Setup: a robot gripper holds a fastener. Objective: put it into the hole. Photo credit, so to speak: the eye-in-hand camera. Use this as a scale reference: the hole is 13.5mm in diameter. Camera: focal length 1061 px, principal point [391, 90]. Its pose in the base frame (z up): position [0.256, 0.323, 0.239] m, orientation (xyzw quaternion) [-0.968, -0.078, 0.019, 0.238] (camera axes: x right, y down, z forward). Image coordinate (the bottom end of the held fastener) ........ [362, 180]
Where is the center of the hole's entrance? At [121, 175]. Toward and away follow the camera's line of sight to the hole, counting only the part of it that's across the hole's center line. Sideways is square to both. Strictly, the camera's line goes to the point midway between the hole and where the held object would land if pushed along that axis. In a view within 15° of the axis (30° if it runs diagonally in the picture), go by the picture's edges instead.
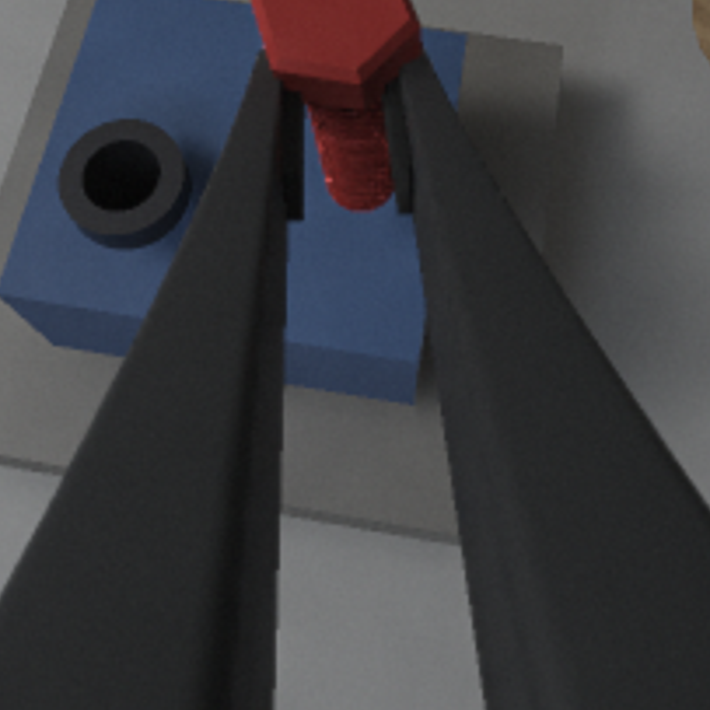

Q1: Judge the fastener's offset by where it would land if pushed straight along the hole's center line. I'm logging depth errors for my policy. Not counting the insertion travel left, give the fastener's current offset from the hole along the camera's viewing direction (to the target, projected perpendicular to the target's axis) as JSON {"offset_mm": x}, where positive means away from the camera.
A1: {"offset_mm": -17.5}
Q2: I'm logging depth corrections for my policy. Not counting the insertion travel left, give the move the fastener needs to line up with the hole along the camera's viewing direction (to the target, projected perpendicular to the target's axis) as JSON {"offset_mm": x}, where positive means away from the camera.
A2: {"offset_mm": 17.5}
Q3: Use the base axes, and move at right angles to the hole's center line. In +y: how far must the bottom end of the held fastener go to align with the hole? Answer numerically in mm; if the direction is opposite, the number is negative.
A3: -3.4
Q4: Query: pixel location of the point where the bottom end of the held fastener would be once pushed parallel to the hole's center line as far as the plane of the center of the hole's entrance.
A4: [363, 193]
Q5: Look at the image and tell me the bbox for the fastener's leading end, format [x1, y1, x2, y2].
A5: [327, 149, 396, 212]
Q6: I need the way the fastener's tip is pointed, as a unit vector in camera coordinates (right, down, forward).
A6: [0.04, 0.47, 0.88]
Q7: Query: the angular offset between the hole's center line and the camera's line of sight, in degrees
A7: 27°
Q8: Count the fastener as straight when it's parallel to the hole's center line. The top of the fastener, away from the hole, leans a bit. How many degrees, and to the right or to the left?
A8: 2° to the left
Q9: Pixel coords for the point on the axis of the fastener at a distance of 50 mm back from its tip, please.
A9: [336, 21]
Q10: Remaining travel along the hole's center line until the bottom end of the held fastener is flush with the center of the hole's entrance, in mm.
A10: 5.6 mm
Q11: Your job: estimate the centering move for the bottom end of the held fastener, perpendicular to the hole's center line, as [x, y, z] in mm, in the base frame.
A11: [-41.6, -3.4, 0.0]
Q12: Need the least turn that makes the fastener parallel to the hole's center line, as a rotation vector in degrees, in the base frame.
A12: [0, 2, 0]
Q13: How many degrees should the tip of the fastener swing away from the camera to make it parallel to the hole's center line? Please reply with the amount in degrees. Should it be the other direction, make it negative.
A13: 1
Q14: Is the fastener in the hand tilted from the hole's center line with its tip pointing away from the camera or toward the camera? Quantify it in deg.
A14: toward, 1°
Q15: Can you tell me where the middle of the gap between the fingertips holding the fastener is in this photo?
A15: [341, 64]
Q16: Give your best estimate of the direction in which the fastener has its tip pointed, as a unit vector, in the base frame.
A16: [0.04, 0.00, -1.00]
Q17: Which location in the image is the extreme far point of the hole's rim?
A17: [112, 142]
